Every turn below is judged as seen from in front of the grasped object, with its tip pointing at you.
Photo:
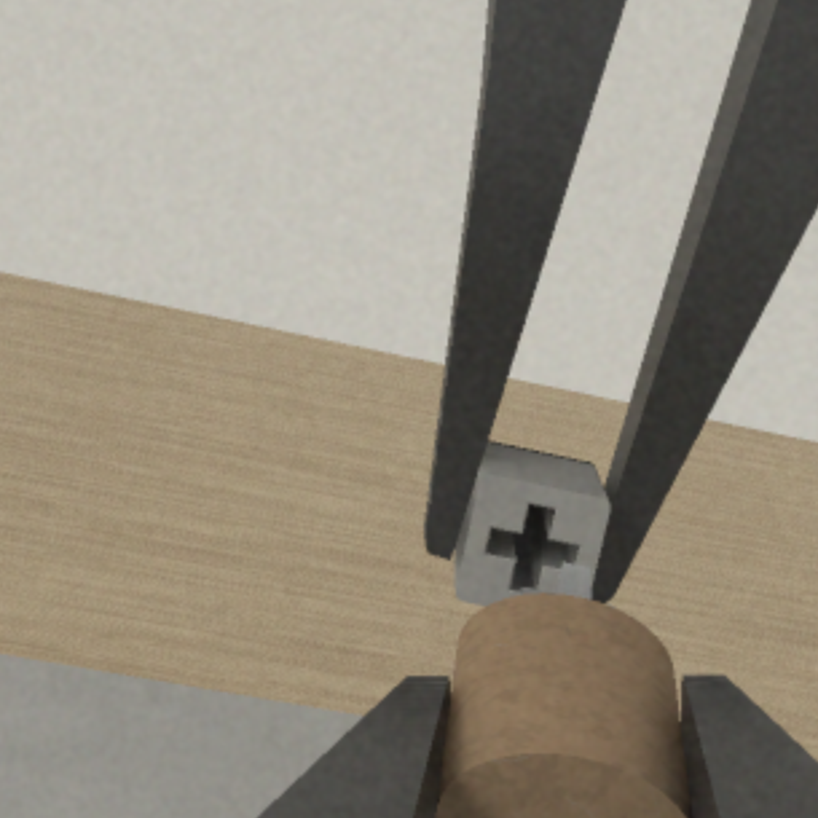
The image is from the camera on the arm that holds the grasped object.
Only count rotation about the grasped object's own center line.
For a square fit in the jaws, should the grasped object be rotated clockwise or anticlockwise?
clockwise
